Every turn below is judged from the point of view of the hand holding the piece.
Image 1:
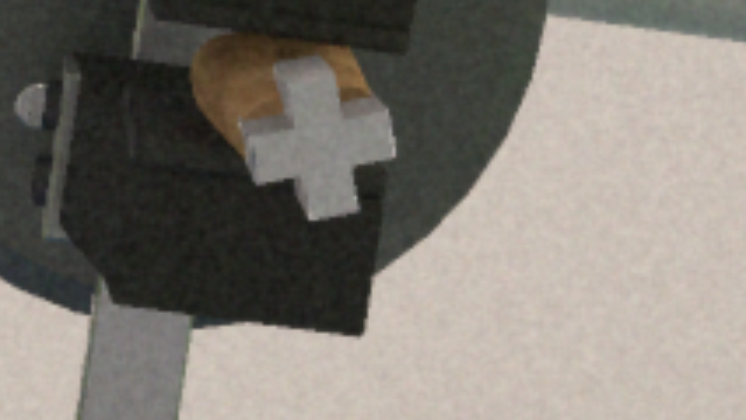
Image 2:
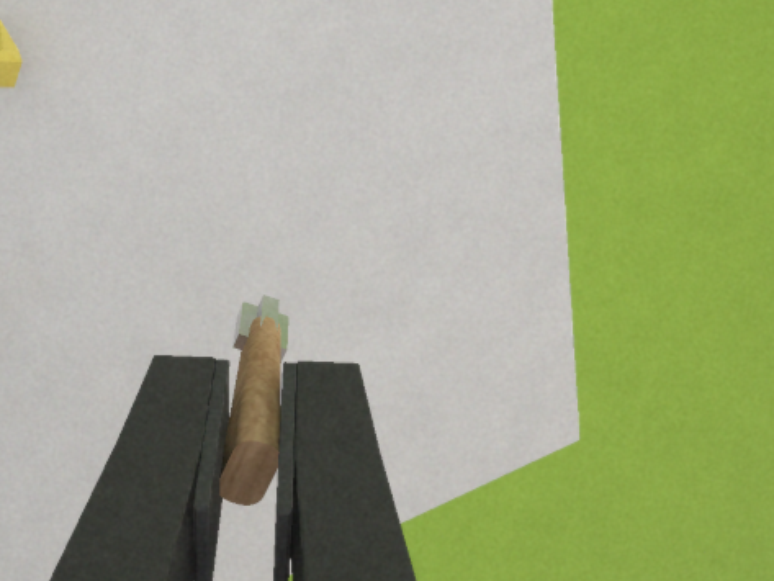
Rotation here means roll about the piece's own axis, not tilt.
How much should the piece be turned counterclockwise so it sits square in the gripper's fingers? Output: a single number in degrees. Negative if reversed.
19
